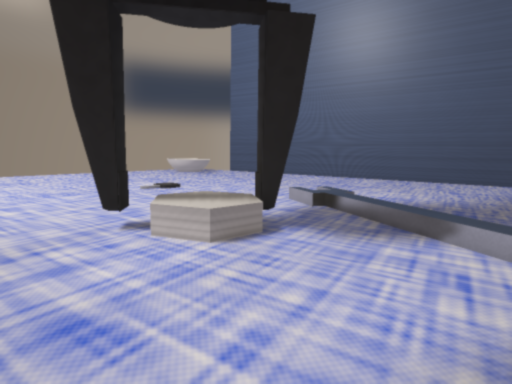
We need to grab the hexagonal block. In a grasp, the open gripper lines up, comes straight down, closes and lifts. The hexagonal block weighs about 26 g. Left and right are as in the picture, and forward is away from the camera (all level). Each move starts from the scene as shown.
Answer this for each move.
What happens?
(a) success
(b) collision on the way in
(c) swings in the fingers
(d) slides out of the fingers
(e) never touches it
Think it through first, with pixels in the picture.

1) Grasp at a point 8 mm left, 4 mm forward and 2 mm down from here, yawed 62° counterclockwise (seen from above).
Open fingertips: (134, 223) and (208, 201)
Their height above the table: 7 mm
Way in: clear.
The fingers overlap it by 7 mm from their tips.
Width at the pads: 47 mm
Once gripped, the pads press on it head-on.
Weight: about 26 g
Center of mass: (207, 212), 16 mm horizontally from the middle of where it's gripped
The pads can hold that.
Answer: a

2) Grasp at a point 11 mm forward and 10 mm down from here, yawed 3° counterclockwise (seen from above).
Open fingertips: (133, 225) and (255, 222)
Their height above the table: -2 mm
Way in: a finger hits the table at (130, 225).
Answer: b

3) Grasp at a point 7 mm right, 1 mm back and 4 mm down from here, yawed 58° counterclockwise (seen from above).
Open fingertips: (164, 231) and (236, 206)
Their height above the table: 4 mm
Way in: clear.
The fingers overlap it by 9 mm from their tips.
Width at the pads: 49 mm
Once gripped, the pads press on it head-on.
Weight: about 26 g
Center of mass: (207, 212), 1 mm horizontally from the middle of where it's gripped
The pads can hold that.
Answer: a

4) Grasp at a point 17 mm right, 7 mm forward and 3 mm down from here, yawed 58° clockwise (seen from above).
Open fingertips: (196, 204) and (270, 224)
Their height above the table: 5 mm
Way in: clear.
The fingers overlap it by 9 mm from their tips.
Width at the pads: 47 mm
Once gripped, the pads press on it head-on.
Weight: about 26 g
Center of mass: (207, 212), 13 mm horizontally from the middle of where it's gripped
The pads can hold that.
Answer: a

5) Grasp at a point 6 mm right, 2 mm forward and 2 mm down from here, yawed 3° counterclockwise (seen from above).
Open fingertips: (139, 212) and (268, 210)
Their height above the table: 7 mm
Way in: clear.
The fingers overlap it by 7 mm from their tips.
Width at the pads: 47 mm
Once gripped, the pads press on it head-on.
Weight: about 26 g
Center of mass: (207, 212), 4 mm horizontally from the middle of where it's gripped
The pads can hold that.
Answer: a

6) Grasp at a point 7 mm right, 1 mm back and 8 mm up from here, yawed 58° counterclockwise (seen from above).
Open fingertips: (164, 200) and (237, 185)
Their height above the table: 17 mm
Way in: clear.
Between the pads: nothing. They close 3 mm short of it.
Answer: e
